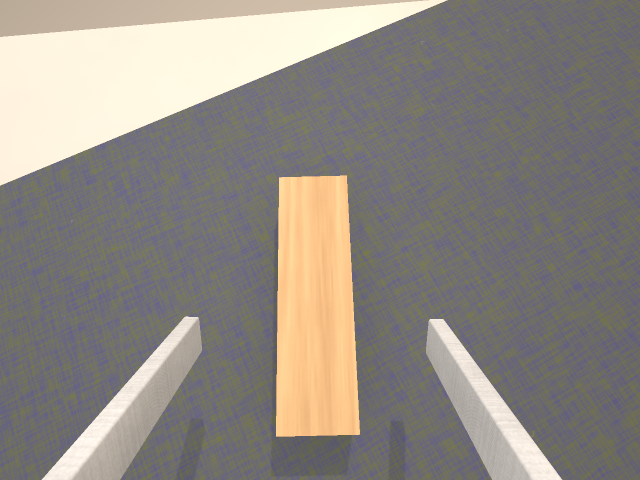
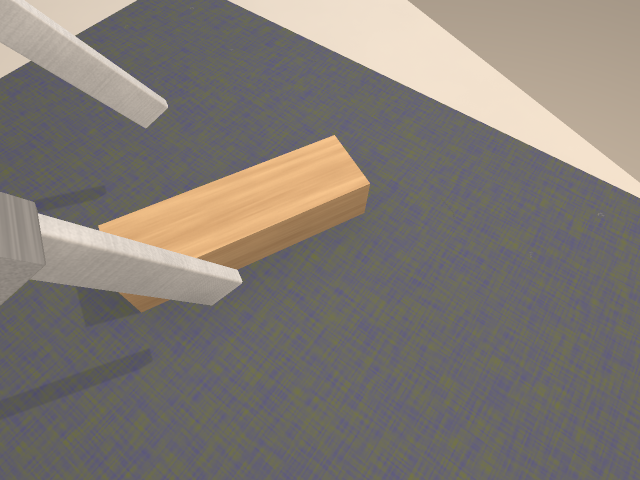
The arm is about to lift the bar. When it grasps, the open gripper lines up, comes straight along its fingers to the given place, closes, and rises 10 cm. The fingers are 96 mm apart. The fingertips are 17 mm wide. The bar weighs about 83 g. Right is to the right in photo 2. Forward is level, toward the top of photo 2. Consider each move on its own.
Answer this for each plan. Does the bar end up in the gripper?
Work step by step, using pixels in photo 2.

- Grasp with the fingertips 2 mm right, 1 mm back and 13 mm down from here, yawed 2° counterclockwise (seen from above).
Open fingertips: [166, 139] and [237, 292]
Their height above the table: 39 mm
Way in: clear.
Between the pads: nothing. They close 8 mm short of it.
Answer: No

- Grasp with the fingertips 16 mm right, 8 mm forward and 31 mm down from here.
Open fingertips: [207, 150] and [271, 292]
Their height above the table: 20 mm
Way in: clear.
The fingers overlap it by 13 mm from their tips.
Width at the pads: 38 mm
Once gripped, the pads press on it head-on.
Weight: about 83 g
Center of mass: [243, 218]
The pads can hold that.
Answer: Yes

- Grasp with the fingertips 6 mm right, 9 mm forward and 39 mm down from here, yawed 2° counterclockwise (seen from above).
Open fingertips: [190, 159] and [256, 295]
Their height above the table: 12 mm
Way in: clear.
The fingers overlap it by 23 mm from their tips.
Width at the pads: 38 mm
Once gripped, the pads press on it head-on.
Weight: about 83 g
Center of mass: [243, 218]
The pads can hold that.
Answer: Yes

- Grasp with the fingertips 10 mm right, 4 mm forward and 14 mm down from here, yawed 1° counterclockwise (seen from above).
Open fingertips: [185, 133] and [254, 285]
Their height above the table: 38 mm
Way in: clear.
Between the pads: nothing. They close 7 mm short of it.
Answer: No

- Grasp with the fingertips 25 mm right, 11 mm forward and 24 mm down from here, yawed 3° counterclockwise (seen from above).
Open fingertips: [217, 138] and [295, 277]
Their height above the table: 27 mm
Way in: clear.
The fingers overlap it by 5 mm from their tips.
Width at the pads: 38 mm
Once gripped, the pads press on it head-on.
Weight: about 83 g
Center of mass: [243, 218]
The pads can hold that.
Answer: Yes

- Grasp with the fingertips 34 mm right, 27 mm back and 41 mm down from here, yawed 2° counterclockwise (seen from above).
Open fingertips: [231, 212] and [312, 372]
Their height above the table: 11 mm
Way in: a finger hits the bar at [188, 207].
Answer: No
